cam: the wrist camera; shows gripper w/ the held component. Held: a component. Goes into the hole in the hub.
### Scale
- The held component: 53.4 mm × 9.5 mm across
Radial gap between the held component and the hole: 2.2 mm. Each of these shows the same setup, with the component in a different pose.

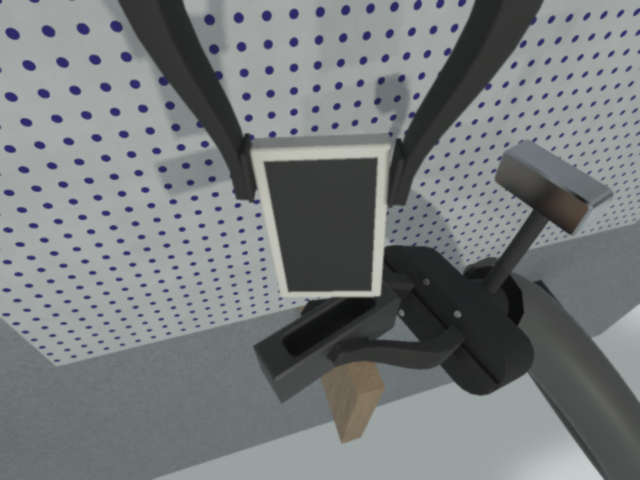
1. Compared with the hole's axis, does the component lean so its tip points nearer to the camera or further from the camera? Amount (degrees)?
Nearer, 6 deg

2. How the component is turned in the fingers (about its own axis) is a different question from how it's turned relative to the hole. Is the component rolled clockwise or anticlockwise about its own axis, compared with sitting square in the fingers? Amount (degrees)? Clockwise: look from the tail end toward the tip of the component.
Clockwise, 1 deg
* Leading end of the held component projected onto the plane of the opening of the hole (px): [330, 306]

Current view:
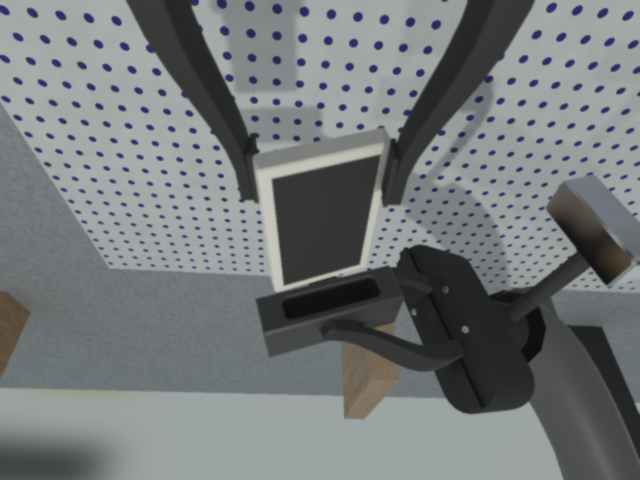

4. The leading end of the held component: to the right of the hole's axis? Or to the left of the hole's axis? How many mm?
Left, 8 mm

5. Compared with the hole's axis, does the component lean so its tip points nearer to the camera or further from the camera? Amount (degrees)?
0 deg

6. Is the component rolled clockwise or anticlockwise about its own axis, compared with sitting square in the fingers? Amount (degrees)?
Anticlockwise, 20 deg
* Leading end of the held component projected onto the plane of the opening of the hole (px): [319, 287]

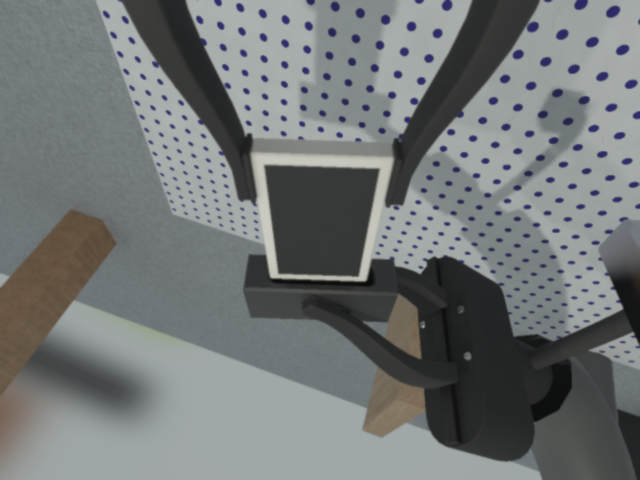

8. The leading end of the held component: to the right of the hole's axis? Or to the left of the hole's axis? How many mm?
Left, 2 mm

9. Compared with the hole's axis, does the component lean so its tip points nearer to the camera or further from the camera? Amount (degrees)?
0 deg

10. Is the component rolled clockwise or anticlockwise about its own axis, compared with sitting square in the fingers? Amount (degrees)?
0 deg
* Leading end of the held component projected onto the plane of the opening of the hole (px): [318, 273]

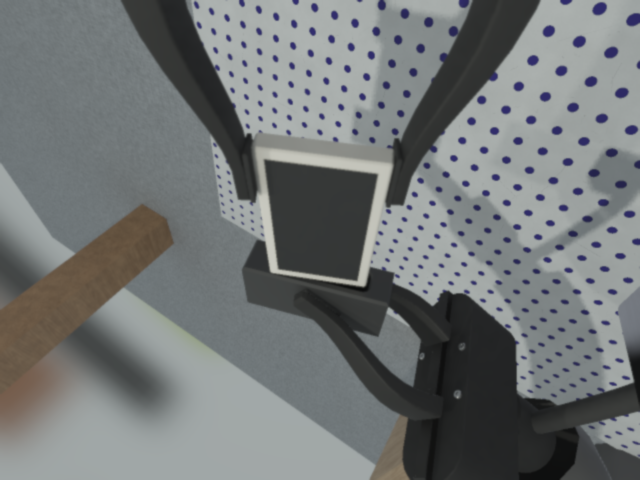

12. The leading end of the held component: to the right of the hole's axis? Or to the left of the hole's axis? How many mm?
Left, 1 mm

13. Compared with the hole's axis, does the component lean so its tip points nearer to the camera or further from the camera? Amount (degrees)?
Further, 5 deg

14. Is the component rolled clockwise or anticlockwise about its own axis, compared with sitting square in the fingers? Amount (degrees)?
Clockwise, 8 deg
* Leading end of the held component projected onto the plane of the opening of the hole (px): [318, 275]

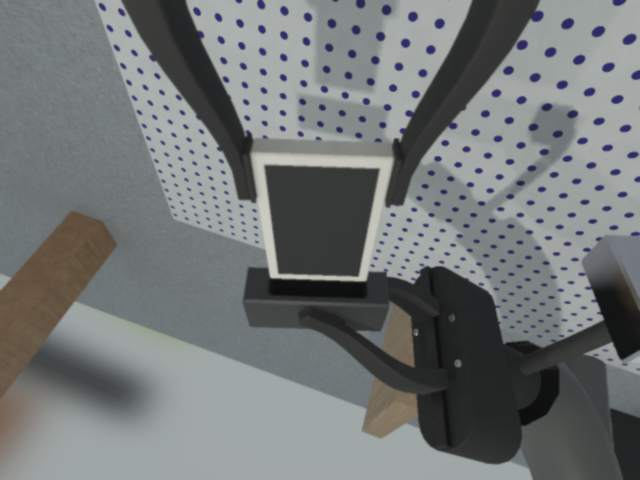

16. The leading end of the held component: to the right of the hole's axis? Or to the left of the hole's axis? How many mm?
0 mm

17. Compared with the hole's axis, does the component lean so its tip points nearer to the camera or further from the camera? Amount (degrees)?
0 deg

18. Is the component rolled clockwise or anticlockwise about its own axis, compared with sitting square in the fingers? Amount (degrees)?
0 deg
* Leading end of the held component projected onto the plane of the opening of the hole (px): [318, 285]

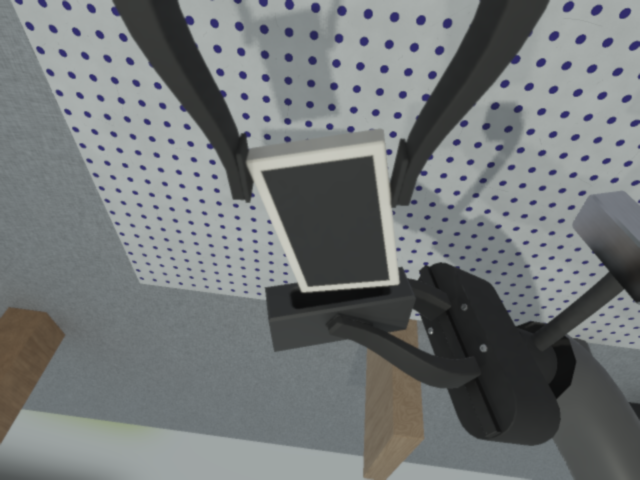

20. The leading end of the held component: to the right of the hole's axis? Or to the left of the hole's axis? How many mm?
Right, 4 mm

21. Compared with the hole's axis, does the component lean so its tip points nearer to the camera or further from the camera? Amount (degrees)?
Further, 2 deg

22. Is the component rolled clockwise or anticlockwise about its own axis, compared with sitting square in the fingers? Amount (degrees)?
Clockwise, 1 deg
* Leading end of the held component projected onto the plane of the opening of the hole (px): [348, 296]
